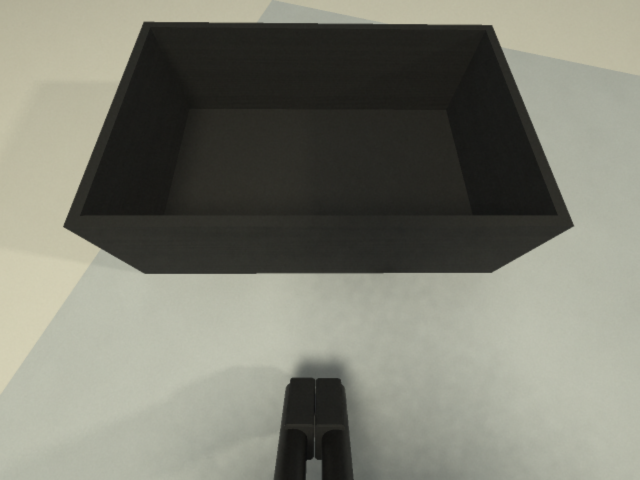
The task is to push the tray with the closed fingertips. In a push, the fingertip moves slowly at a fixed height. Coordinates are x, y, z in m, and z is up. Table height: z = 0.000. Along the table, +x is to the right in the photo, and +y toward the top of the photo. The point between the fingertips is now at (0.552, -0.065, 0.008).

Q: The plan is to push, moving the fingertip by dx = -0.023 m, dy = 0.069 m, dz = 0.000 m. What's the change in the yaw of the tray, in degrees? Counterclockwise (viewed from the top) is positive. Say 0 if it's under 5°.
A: -11

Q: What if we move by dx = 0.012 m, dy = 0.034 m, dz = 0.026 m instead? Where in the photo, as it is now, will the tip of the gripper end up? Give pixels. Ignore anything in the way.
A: (350, 286)
